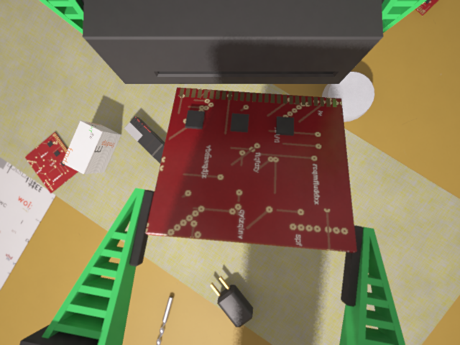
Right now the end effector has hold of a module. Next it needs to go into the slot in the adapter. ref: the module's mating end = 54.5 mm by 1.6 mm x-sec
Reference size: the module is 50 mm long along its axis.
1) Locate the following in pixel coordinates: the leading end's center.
(258, 93)
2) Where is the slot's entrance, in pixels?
(246, 74)
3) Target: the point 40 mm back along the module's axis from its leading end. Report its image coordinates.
(251, 207)
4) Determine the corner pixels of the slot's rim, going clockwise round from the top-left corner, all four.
(156, 72), (336, 72), (333, 76), (158, 76)
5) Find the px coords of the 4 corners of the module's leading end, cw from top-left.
(179, 86), (339, 97), (337, 100), (179, 90)
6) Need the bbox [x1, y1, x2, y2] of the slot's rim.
[156, 72, 336, 76]
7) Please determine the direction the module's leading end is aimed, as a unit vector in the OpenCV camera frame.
[0.09, -0.90, 0.44]
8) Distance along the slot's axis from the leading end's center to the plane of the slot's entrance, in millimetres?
4.2 mm
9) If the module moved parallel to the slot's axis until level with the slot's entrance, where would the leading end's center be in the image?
(258, 81)
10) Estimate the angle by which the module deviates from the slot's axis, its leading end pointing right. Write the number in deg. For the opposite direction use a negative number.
3
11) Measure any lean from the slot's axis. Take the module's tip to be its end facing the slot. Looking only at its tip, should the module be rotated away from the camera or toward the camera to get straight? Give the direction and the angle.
Toward the camera, 21°
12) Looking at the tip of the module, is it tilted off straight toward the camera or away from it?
Away
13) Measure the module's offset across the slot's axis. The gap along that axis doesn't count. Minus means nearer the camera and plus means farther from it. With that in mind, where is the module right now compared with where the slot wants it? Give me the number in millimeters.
+6.3 mm
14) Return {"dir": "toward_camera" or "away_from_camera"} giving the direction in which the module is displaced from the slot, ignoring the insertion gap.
{"dir": "away_from_camera"}
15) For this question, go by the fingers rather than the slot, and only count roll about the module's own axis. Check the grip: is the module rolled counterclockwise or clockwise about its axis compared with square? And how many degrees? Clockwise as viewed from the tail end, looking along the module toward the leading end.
counterclockwise, 1°
